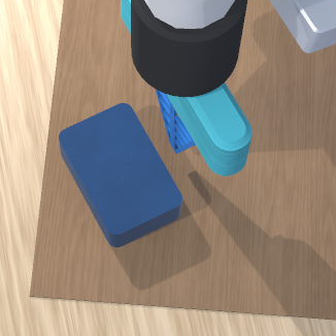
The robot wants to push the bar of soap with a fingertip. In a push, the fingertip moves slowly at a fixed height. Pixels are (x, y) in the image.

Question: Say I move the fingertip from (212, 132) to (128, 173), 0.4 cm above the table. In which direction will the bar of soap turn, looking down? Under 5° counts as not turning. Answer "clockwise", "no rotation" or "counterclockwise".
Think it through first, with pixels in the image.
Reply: In the image, it goes mostly left.
The center of mass is at (120, 174). Projected to the push's height, it's at (120, 179).
The push's line passes through the center of mass.
Pushing left, through the center of mass, slides it with almost no turn.
Answer: no rotation
